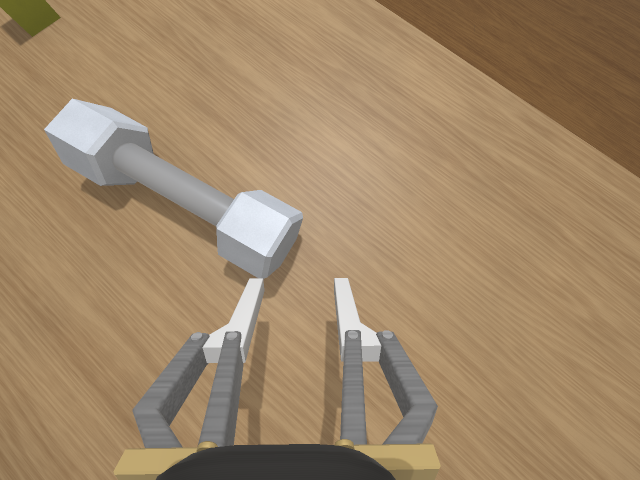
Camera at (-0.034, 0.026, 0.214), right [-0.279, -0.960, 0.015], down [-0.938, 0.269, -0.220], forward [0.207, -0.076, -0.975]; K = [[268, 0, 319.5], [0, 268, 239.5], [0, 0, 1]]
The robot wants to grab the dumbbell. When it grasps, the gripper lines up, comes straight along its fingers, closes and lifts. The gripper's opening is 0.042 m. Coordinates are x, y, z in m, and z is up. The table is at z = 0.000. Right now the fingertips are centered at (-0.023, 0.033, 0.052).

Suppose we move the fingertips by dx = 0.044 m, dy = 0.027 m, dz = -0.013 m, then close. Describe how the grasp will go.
A finger hits the dumbbell on the way in.
